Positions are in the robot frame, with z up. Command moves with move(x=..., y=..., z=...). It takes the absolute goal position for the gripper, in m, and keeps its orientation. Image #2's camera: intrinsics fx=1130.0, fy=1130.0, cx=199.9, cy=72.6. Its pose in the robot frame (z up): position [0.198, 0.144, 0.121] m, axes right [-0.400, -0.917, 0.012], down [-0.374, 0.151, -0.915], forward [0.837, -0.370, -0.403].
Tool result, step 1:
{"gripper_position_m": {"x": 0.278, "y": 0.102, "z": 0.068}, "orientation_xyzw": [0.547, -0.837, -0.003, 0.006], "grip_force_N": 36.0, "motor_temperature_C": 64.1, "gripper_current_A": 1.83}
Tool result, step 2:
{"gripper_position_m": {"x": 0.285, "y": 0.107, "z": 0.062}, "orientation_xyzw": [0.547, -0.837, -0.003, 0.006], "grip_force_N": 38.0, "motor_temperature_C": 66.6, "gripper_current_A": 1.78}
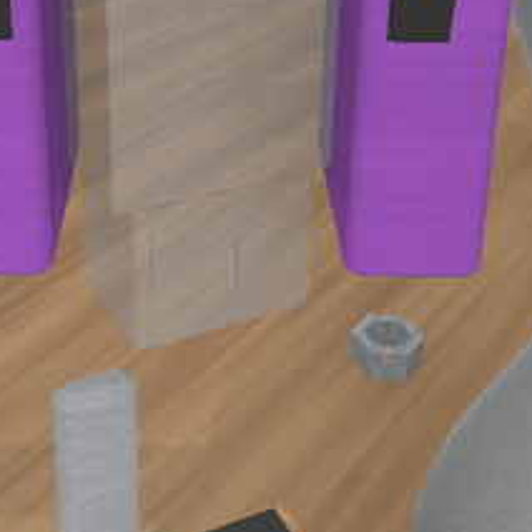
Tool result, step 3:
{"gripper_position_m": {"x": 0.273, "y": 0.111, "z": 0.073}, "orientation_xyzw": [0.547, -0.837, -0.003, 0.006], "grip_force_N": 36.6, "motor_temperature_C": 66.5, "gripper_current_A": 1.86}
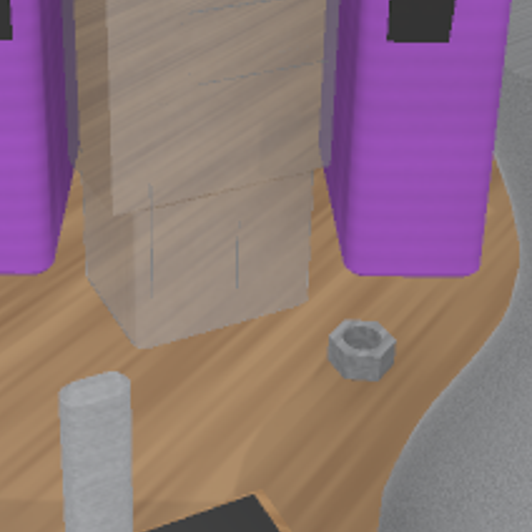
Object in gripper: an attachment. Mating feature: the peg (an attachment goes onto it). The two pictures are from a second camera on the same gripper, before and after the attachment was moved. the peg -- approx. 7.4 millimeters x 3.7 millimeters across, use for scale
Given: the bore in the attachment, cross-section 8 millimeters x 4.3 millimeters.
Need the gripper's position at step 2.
{"x": 0.285, "y": 0.107, "z": 0.062}

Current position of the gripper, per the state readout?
{"x": 0.273, "y": 0.111, "z": 0.073}

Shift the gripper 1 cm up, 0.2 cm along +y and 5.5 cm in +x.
move(x=0.328, y=0.113, z=0.083)

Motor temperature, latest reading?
66.5 C
